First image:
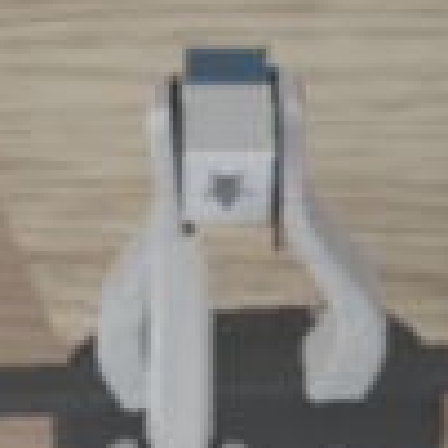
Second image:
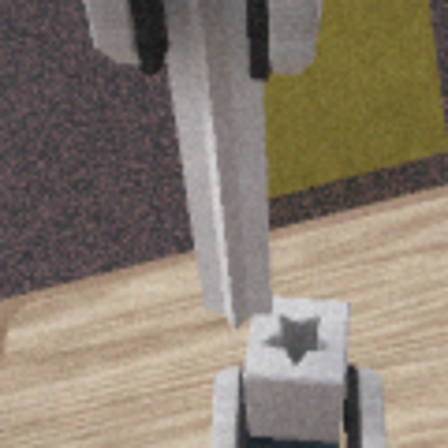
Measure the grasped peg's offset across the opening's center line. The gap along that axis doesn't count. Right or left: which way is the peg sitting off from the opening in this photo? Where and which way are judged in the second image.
left
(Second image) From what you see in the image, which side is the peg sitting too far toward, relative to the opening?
The left
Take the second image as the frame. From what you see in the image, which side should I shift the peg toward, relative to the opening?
The right
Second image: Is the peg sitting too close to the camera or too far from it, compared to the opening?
Too close
